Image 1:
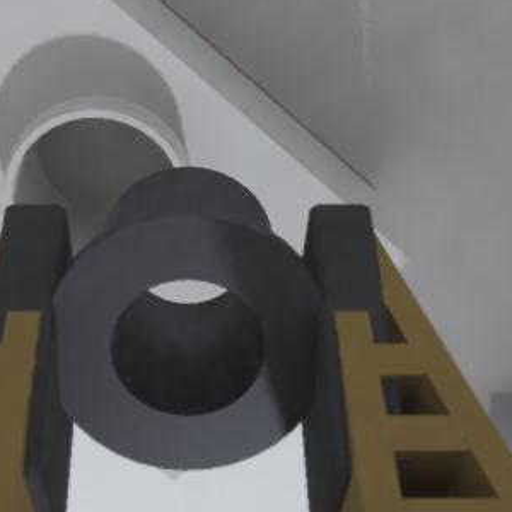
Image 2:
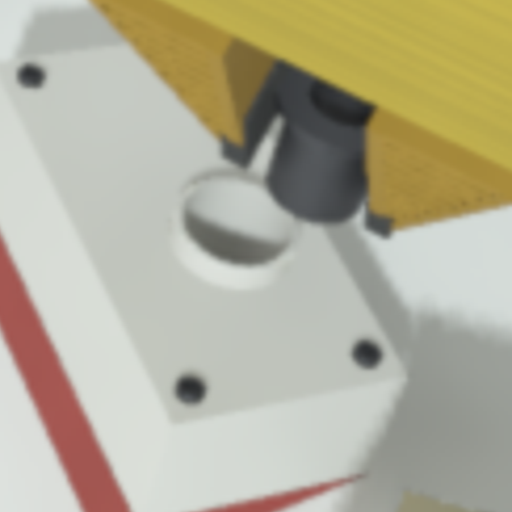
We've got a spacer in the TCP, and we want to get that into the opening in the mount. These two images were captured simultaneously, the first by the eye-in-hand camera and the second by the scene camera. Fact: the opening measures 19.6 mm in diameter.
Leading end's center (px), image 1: (187, 247)
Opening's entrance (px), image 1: (96, 198)
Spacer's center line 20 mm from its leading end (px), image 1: (187, 346)
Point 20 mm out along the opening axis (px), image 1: (78, 272)
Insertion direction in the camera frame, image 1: [0.00, -0.36, 0.93]
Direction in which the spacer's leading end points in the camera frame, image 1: [0.00, -0.36, 0.93]
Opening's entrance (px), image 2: (237, 222)
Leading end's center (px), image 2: (314, 187)
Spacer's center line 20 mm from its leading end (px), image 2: (345, 102)
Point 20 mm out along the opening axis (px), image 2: (265, 141)
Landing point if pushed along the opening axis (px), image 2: (292, 248)
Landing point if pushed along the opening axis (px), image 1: (187, 194)

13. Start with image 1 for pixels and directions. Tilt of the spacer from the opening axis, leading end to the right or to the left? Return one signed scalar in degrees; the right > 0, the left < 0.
0

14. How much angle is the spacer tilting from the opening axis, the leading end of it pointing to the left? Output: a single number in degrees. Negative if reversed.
0

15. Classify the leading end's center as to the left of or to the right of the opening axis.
Right

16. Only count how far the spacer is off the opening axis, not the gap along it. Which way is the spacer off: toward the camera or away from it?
Toward the camera, 2 mm.

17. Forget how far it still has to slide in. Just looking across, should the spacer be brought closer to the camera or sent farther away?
farther away

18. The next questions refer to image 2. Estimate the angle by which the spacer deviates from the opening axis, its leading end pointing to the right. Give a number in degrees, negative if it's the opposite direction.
0
